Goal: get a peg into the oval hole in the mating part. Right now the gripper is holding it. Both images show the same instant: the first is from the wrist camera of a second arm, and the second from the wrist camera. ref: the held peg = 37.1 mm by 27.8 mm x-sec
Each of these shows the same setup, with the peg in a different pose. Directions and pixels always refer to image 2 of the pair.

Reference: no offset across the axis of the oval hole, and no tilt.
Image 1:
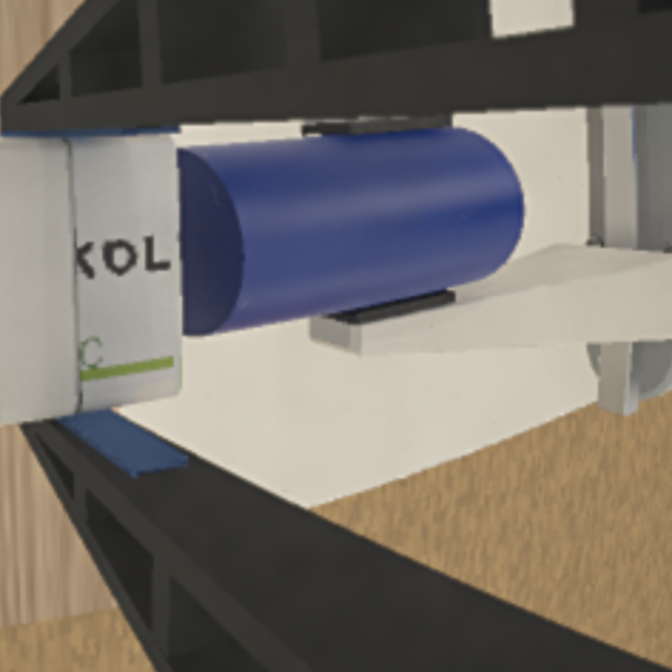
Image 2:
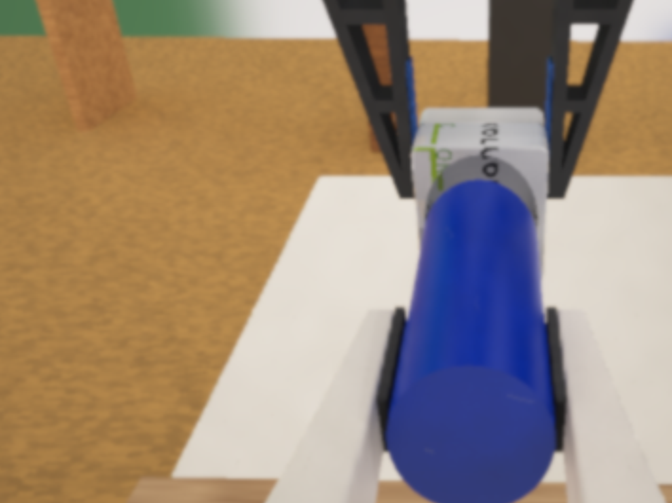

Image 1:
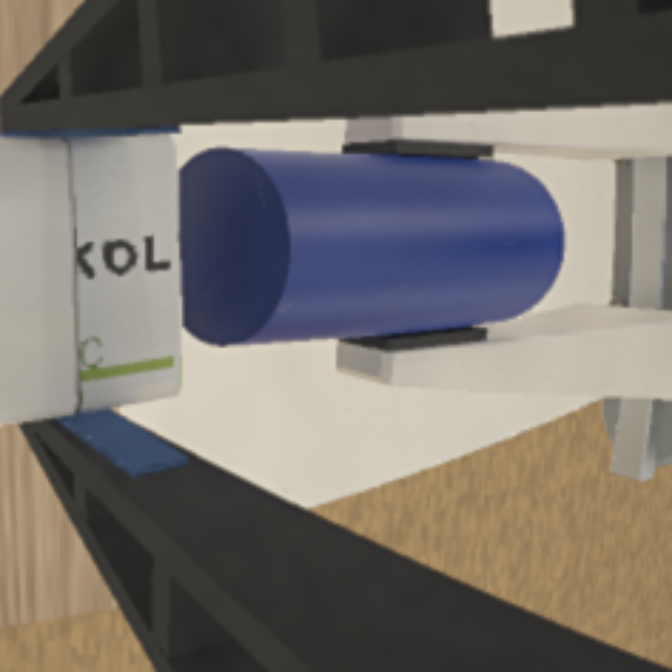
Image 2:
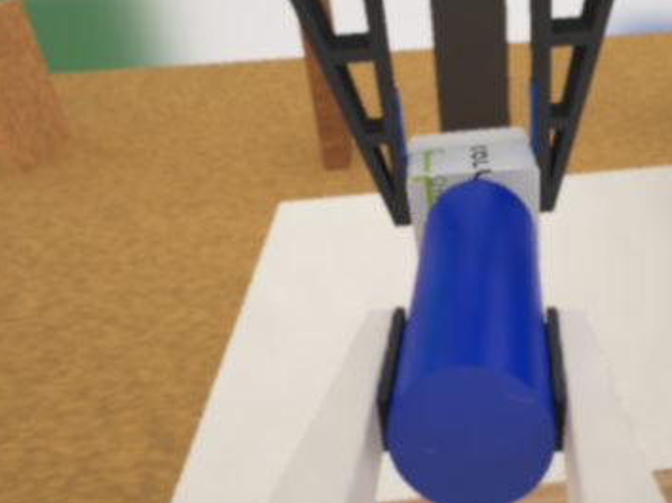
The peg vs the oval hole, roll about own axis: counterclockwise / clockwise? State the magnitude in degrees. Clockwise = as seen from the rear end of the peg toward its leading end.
clockwise, 3 deg
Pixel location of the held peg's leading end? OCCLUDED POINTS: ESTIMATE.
(480, 245)
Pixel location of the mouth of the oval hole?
(478, 241)
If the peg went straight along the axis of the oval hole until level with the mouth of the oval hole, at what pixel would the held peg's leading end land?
(476, 217)
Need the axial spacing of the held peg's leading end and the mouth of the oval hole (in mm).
12.5 mm
